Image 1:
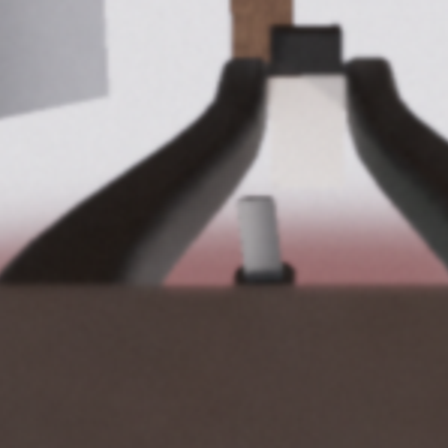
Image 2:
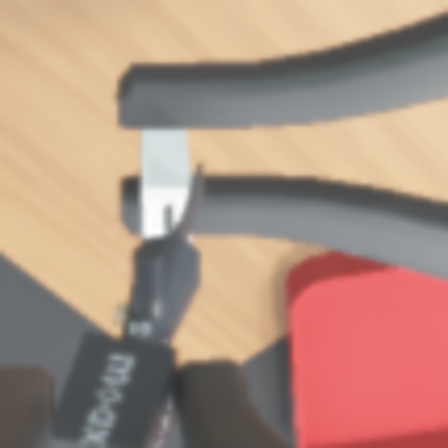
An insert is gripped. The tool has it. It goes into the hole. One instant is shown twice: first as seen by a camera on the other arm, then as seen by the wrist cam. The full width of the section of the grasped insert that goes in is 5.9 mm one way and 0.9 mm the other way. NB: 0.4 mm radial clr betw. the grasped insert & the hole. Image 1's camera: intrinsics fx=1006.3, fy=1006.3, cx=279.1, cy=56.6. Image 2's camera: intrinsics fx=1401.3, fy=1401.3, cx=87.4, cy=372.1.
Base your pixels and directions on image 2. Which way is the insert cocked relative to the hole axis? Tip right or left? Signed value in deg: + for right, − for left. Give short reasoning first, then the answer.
Tip at (200, 177)
30 mm back along its center line: (140, 350)
If it were straight, that would be at (219, 345)
The difference has a component of 78.5 px left
At about 9.0 px/mm, that's 78.5 / 9.0 = 8.7 mm
Its rear end leans asin(8.7 / 30) = 17° that way, so its tip points right
Answer: 17
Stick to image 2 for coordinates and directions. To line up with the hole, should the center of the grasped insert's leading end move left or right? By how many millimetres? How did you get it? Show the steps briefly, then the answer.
Tip at (200, 177), hole at (168, 221)
Gap along the axis ≈ 1.0 mm
Pushed straight in, it lands at (199, 172)
Its miss has a component of 36.1 px right
Scale that way ≈ 7.84 px/mm
Offset = 36.1 / 7.84 = 4.6 mm
Answer: left, 4.6 mm
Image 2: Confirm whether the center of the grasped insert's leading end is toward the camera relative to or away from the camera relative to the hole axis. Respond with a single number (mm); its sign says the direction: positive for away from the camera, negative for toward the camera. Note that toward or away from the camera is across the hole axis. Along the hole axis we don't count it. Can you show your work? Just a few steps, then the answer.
Image 2: tip at (200, 177), hole at (168, 221)
Image 1: tip at (255, 197), hole at (307, 181)
Let g be the gap along the axis, d the offset away from image 2's camera, and s the offset to the right in image 2
s ≈ 4.6 mm
In image 2 it looks -5.1 mm out along the axis: 0.64 g + 0.77 d - 0.02 s = -5.1
In image 1 it looks 2.4 mm out along the axis: 0.93 g + 0.03 d + 0.36 s = 2.4
Solving: g = 1.0 mm, d = -7.4 mm
Answer: -7.4
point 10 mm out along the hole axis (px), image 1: (308, 241)
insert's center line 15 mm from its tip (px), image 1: (264, 272)
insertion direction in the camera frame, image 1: [-0.02, -0.97, -0.25]
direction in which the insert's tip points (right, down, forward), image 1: [-0.08, -0.86, -0.51]
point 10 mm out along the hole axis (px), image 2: (172, 272)
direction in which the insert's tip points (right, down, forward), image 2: [0.27, -0.73, 0.62]
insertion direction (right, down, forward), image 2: [-0.01, -0.72, 0.70]
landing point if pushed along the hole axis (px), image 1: (255, 191)
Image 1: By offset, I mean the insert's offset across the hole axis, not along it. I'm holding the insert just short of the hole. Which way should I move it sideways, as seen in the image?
Right.
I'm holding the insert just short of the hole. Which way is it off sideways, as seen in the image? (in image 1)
Left.
